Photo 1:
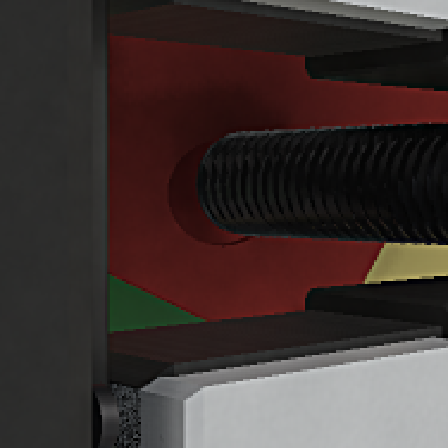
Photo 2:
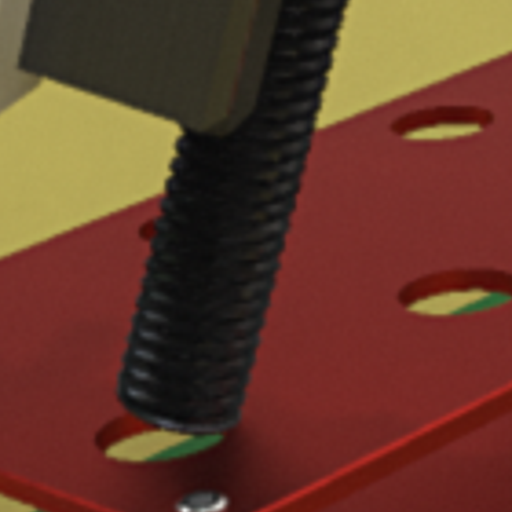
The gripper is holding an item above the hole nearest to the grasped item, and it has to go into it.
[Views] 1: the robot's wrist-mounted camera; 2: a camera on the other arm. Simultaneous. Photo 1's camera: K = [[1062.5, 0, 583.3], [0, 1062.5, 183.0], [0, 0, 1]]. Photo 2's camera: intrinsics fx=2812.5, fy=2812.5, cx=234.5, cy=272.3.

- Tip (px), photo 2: (176, 406)

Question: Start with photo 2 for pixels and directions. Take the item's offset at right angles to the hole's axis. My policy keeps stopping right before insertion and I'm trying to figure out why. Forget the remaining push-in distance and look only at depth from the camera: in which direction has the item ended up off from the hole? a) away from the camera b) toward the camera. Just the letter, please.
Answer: a

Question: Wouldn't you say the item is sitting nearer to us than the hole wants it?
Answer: No
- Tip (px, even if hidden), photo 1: (239, 183)
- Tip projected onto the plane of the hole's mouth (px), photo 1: (235, 182)

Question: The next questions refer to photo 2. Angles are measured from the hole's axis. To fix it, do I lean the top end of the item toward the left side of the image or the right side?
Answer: Left side
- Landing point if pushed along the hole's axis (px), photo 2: (179, 426)
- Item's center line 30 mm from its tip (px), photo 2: (233, 181)
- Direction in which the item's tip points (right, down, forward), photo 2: [-0.23, 0.89, 0.40]

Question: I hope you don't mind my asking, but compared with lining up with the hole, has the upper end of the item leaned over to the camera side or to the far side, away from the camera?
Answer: Camera side
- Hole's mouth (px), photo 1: (224, 192)
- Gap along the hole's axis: 0.27 cm
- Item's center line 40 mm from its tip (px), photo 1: (416, 183)
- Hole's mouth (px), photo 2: (162, 431)
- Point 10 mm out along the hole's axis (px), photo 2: (151, 355)
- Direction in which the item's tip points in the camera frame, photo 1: [-0.78, 0.00, 0.63]
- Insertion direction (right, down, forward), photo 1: [-0.51, -0.04, 0.86]

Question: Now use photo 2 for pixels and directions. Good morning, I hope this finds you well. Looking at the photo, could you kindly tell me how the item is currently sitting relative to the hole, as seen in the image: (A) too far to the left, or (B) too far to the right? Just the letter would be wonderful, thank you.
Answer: B

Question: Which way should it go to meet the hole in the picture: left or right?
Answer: Left
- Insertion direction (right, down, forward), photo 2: [0.12, 0.93, 0.34]
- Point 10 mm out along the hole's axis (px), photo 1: (238, 196)

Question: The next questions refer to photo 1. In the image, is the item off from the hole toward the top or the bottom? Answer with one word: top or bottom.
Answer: top

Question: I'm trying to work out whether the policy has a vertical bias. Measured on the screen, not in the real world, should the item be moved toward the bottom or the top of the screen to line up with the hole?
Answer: Bottom
